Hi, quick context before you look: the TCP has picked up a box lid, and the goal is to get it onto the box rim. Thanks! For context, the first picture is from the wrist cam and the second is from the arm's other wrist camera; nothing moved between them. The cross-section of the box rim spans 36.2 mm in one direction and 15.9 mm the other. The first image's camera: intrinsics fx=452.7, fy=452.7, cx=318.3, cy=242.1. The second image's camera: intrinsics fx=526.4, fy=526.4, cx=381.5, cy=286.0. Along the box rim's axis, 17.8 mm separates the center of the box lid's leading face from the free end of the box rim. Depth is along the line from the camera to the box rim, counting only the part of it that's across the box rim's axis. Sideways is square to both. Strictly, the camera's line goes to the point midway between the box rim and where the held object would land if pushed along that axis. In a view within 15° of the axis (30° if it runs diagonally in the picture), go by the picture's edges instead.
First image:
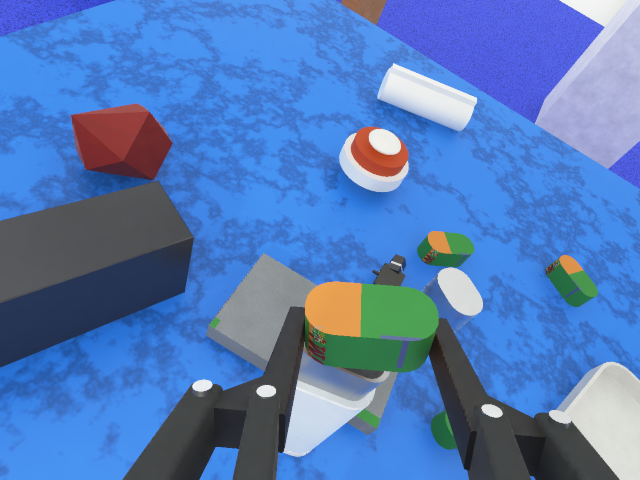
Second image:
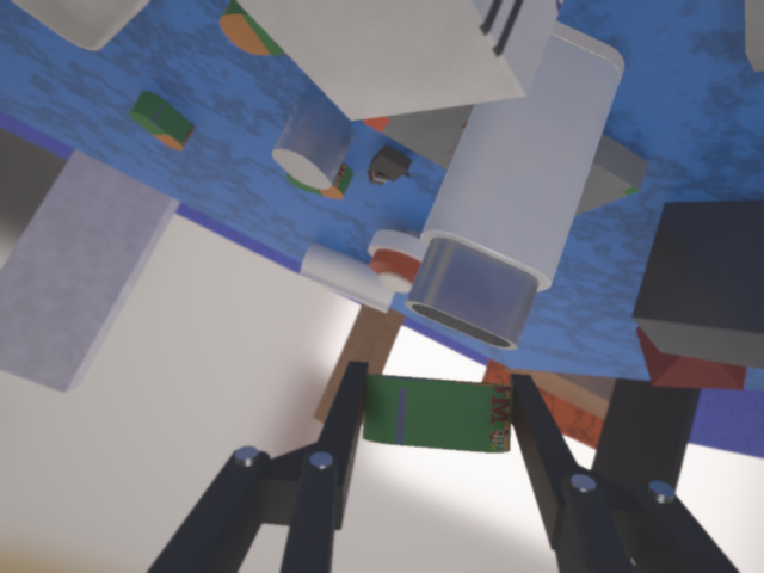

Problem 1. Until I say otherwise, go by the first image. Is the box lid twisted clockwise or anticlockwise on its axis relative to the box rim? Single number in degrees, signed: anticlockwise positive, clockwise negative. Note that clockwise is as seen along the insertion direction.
9

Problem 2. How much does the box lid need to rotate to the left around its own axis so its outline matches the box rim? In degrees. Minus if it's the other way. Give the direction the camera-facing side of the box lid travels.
9

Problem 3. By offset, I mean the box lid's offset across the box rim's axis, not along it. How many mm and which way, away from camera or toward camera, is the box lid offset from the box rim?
3.2 mm toward the camera.

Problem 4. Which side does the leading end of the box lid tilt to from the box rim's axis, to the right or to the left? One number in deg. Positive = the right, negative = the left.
19

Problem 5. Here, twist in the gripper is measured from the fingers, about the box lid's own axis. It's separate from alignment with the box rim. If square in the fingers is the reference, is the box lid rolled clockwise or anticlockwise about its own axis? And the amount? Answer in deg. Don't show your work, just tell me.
0°
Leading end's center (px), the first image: (366, 342)
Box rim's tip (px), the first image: (346, 351)
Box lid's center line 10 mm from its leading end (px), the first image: (368, 324)
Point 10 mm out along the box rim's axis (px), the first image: (356, 340)
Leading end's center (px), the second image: (439, 379)
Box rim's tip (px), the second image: (460, 326)
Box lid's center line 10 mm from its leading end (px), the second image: (437, 415)
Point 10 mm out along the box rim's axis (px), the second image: (448, 356)
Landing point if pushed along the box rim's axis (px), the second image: (460, 322)
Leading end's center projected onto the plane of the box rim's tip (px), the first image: (347, 362)

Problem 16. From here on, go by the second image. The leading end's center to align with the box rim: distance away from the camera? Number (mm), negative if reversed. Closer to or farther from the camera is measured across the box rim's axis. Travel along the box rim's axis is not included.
4.3
